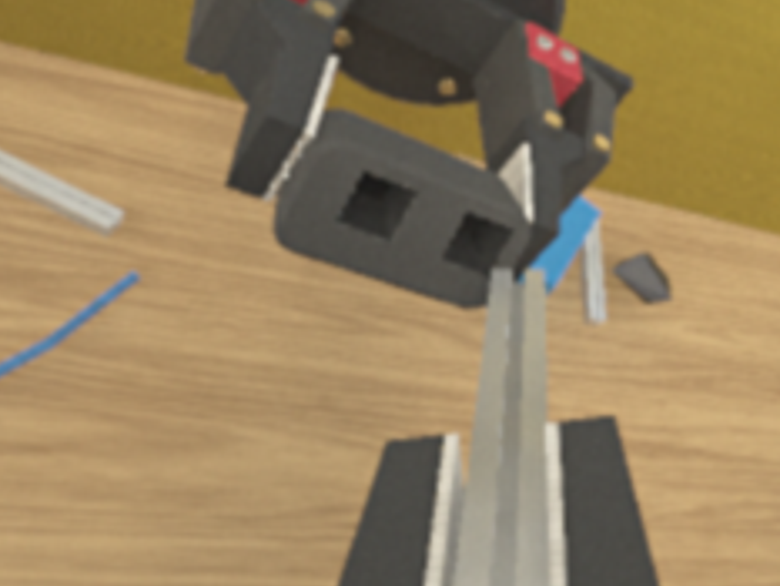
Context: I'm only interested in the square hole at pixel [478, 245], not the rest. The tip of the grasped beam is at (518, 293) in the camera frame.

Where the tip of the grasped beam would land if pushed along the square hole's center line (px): (513, 283)
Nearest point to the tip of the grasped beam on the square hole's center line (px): (482, 254)
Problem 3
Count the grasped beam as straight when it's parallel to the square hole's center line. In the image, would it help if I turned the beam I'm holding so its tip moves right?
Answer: No
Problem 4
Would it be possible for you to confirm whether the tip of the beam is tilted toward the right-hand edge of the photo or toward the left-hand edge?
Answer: It is tilted toward the right-hand edge.
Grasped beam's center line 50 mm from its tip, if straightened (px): (606, 470)
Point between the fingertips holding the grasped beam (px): (508, 490)
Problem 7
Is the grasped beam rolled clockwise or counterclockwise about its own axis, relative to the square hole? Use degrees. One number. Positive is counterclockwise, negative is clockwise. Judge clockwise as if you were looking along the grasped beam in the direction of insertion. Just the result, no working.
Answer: 28
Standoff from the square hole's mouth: 4.1 mm
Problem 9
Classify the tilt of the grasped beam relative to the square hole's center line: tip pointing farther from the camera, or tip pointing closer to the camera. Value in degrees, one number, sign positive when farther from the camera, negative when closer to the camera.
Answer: 8
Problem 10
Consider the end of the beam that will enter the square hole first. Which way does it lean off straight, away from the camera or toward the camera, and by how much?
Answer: Away from the camera, 8°
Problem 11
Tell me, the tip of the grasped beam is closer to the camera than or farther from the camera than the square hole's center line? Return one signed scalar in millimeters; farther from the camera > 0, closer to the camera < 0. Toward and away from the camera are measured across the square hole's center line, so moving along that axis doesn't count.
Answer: 11.3
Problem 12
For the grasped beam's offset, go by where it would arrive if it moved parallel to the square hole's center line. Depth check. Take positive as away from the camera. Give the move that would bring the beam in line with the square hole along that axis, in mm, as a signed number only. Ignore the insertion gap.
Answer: -11.3
